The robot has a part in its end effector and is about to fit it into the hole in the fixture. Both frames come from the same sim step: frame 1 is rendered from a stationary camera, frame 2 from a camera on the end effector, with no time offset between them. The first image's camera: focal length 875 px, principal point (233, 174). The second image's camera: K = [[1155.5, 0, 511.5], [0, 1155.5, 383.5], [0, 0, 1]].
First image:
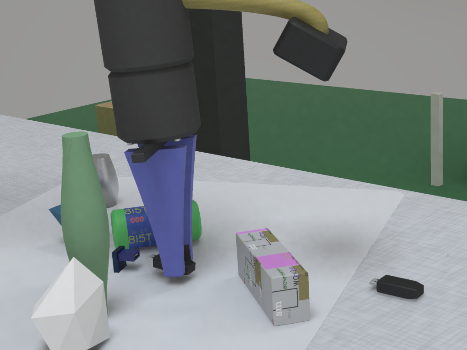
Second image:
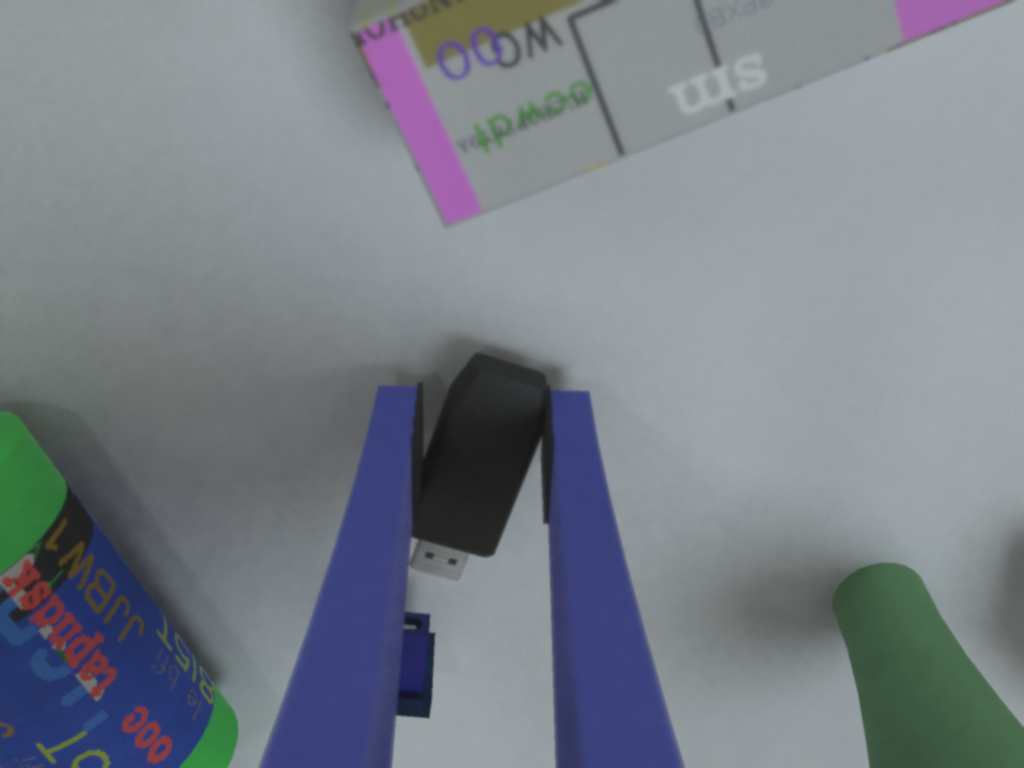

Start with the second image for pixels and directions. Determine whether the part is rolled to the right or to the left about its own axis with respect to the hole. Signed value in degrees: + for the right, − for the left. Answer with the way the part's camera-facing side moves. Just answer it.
-0.8
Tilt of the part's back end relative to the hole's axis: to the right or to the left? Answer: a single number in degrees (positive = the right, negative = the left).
+11.5
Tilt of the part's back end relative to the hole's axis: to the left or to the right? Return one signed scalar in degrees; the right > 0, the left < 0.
+11.5
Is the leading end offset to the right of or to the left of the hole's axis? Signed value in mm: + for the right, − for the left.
+5.1
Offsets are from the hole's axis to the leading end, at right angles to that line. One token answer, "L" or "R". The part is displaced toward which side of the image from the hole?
R
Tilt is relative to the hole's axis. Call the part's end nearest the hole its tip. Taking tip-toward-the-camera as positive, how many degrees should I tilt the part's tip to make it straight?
-7.5 degrees
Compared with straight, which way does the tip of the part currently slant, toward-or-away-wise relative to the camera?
Toward the camera
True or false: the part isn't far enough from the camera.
True
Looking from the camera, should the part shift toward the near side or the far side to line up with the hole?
Far side
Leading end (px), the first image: (149, 256)
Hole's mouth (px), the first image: (136, 255)
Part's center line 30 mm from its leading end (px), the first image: (185, 266)
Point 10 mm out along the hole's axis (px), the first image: (149, 256)
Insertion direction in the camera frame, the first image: [-0.96, -0.02, 0.29]
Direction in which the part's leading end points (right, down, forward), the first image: [-0.88, -0.19, 0.43]
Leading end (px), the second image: (434, 571)
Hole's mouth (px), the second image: (395, 622)
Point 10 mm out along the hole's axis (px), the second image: (400, 573)
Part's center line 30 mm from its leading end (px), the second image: (498, 403)
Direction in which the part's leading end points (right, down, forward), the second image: [-0.33, 0.87, 0.37]
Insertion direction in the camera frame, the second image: [-0.14, 0.85, 0.51]
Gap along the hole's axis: 12.4 mm
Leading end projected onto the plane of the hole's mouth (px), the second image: (426, 631)
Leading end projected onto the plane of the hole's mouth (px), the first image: (133, 256)
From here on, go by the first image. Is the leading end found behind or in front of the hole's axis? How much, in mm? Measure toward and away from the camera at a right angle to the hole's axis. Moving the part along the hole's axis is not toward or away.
In front, 5.2 mm
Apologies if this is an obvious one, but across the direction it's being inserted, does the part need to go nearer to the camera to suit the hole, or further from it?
further
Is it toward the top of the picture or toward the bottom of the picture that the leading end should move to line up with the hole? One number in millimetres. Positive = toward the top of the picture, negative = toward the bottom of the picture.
+0.5
